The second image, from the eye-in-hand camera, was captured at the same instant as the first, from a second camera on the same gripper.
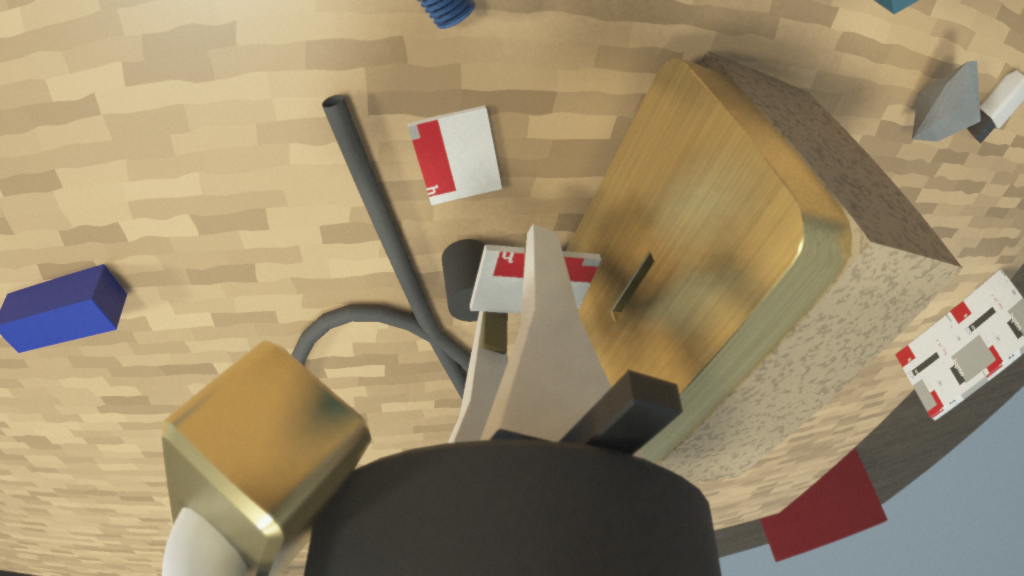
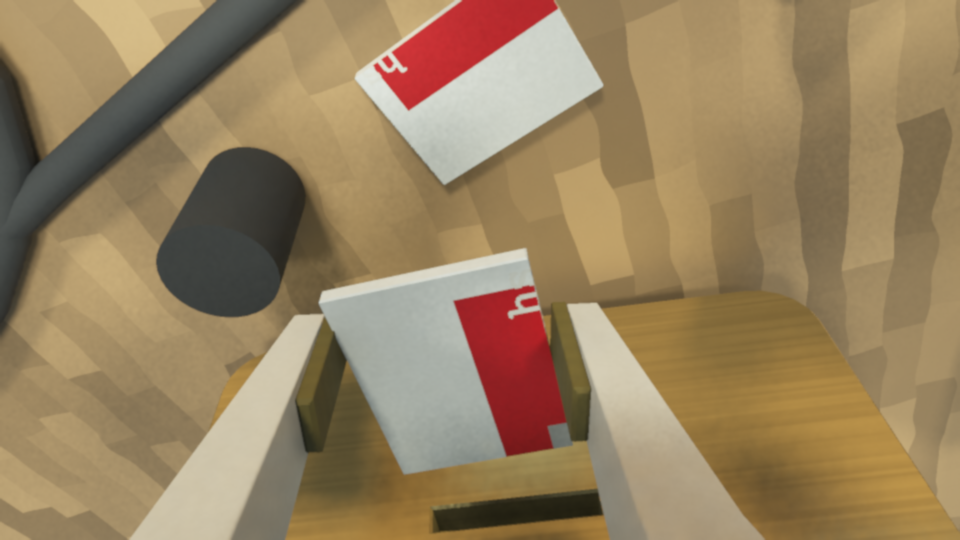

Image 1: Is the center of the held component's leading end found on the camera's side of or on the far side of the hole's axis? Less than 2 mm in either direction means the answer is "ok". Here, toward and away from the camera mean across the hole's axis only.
far side
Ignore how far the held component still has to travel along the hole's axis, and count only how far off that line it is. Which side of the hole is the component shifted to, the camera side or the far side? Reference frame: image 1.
The far side, 3 mm.
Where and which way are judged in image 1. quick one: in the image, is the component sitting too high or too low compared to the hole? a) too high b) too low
b
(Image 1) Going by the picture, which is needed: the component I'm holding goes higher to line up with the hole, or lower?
higher
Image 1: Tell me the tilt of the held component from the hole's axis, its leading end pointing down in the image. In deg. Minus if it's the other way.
-2
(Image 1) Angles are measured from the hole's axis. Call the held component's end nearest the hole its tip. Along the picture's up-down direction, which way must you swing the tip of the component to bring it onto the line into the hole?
Downward
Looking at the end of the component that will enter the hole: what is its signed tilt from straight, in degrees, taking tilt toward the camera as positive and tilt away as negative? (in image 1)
7°
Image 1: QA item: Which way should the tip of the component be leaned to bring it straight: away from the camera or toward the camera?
The tip should be leaned 7° away from the camera.
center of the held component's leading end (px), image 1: (587, 286)
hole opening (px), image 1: (631, 287)
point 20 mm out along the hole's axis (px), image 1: (570, 281)
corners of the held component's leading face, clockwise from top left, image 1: (600, 254), (601, 259), (576, 316), (574, 311)
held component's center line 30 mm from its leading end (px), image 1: (484, 279)
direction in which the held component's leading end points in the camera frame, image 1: [0.97, 0.06, 0.23]
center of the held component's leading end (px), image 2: (487, 454)
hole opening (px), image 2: (515, 510)
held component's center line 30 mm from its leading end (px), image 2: (426, 288)
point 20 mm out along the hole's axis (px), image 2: (501, 429)
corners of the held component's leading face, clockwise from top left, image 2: (405, 463), (571, 434), (573, 446), (404, 475)
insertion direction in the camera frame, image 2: [0.14, 0.77, 0.63]
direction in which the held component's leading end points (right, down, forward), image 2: [0.24, 0.79, 0.57]
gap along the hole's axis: 13 mm
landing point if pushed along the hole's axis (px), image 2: (497, 505)
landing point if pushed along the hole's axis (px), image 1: (626, 290)
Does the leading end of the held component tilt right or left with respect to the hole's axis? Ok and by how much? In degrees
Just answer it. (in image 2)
right, 6°
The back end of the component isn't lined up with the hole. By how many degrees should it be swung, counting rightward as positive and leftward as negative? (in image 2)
+6°
